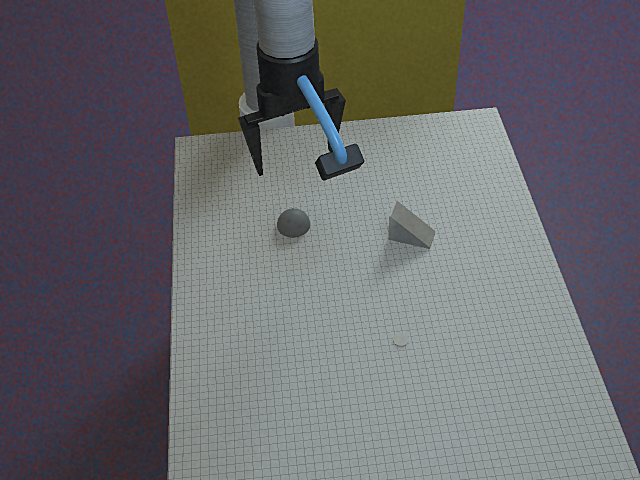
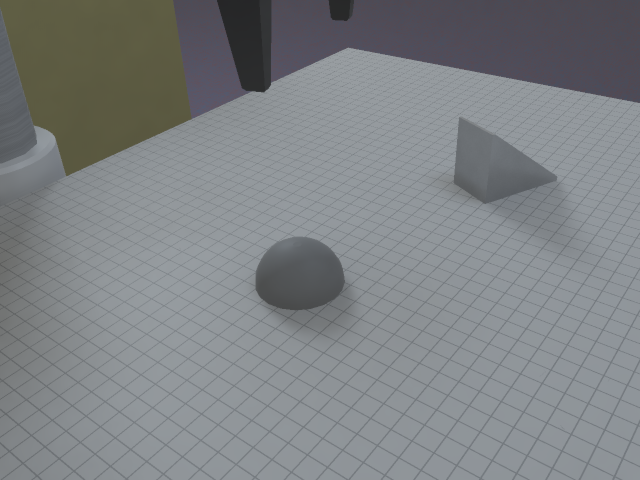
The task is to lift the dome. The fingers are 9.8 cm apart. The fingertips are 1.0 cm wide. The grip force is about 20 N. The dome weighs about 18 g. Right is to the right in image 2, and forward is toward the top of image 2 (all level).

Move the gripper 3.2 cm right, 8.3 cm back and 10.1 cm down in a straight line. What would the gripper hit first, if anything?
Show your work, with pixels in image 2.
Path of the gripper's tip: (304, 49) to (388, 341)
Height above the table: 12.5 cm to 2.5 cm
Nothing is in the way.
Answer: Nothing
